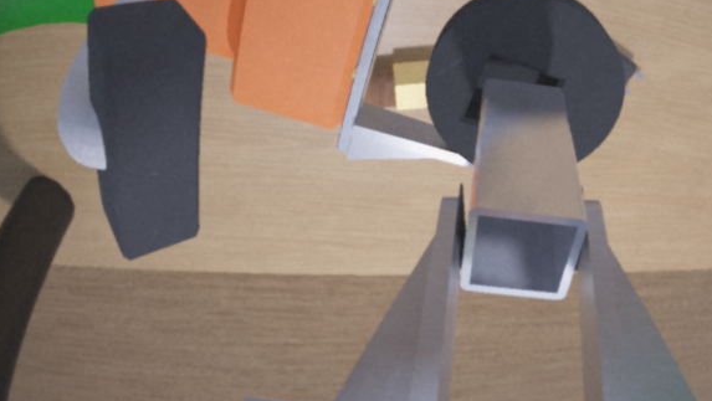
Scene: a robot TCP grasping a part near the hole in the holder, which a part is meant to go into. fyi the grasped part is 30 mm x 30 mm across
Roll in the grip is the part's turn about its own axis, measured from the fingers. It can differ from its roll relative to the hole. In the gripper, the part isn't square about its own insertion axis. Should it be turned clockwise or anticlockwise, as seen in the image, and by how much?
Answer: anticlockwise, 7°
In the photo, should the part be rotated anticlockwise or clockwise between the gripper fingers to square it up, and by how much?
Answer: It should be rotated 7° anticlockwise between the fingers.
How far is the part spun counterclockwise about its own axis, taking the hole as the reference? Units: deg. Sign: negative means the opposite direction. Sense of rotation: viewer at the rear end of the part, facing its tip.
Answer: 14
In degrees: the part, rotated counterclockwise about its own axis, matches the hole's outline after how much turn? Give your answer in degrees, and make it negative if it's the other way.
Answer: -14
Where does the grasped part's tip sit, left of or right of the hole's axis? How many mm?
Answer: Right, 2.4 mm
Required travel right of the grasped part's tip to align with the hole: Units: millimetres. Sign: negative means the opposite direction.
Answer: -2.4
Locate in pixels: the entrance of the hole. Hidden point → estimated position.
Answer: [511, 99]
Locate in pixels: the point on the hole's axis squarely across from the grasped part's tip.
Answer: [512, 123]
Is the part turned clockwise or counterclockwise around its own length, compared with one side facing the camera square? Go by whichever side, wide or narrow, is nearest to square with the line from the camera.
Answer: Clockwise
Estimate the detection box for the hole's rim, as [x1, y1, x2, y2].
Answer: [463, 55, 560, 141]
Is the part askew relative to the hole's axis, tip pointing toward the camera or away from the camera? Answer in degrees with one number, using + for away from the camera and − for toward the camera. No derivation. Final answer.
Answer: -1
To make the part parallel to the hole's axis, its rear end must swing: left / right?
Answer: Right
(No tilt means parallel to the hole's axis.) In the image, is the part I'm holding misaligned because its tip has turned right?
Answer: Yes
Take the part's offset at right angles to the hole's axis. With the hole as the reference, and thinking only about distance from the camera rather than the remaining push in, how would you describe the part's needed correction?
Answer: Further from the camera
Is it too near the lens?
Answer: Yes
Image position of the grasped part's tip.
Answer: [518, 117]
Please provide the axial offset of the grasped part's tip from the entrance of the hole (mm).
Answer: 21.5 mm
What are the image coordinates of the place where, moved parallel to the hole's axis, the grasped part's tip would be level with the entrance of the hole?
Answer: [516, 94]
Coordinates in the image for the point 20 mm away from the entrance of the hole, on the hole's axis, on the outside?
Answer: [512, 121]
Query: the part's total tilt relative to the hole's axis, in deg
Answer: 2°
